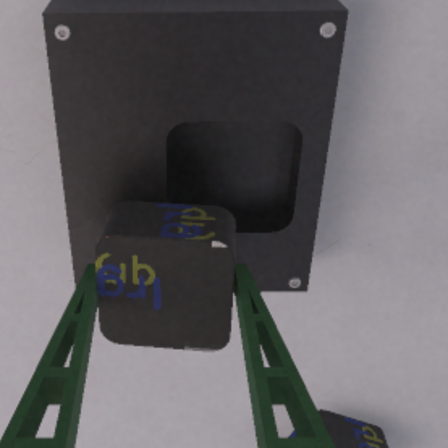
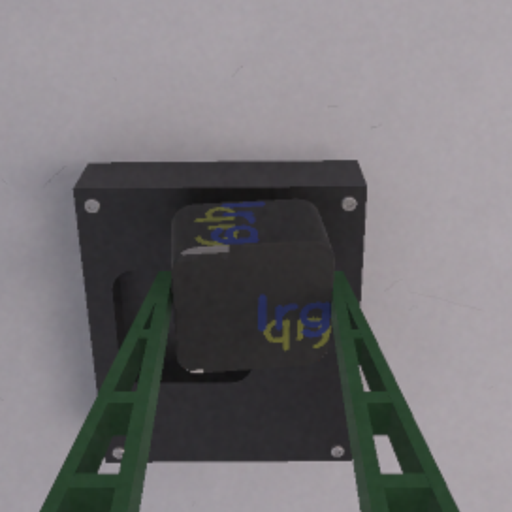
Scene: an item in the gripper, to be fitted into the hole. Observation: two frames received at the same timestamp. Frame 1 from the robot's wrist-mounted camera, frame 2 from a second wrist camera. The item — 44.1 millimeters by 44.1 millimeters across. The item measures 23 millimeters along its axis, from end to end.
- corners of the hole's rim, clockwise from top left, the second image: [110, 270], [251, 269], [252, 382], [121, 383]

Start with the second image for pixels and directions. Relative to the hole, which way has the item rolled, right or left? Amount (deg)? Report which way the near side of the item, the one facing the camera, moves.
right, 1°

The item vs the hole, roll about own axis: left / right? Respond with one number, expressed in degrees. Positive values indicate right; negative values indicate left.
+1
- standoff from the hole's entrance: 5.7 mm
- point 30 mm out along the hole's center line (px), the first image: [241, 234]
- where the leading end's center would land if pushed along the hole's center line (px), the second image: [246, 252]
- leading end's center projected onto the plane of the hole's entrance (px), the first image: [171, 246]
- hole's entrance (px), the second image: [183, 328]
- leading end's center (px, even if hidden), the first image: [171, 256]

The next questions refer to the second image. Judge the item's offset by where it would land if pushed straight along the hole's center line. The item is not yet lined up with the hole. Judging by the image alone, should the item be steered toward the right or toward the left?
Toward the left

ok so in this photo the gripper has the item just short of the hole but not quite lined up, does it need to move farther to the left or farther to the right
farther to the left
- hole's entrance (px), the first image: [232, 180]
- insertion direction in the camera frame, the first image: [0.00, -0.50, 0.86]
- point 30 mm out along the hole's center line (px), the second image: [173, 392]
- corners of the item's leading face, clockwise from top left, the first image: [109, 200], [235, 207], [229, 309], [114, 300]
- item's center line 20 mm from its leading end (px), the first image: [165, 291]
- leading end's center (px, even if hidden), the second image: [246, 262]

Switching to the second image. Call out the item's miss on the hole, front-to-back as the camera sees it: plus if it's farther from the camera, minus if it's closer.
-30.5 mm

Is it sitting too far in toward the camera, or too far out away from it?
Too far in toward the camera
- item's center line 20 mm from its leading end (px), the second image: [253, 304]

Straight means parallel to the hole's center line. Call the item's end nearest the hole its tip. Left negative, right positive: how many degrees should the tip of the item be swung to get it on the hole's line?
7°

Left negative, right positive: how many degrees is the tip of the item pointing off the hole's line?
-7°
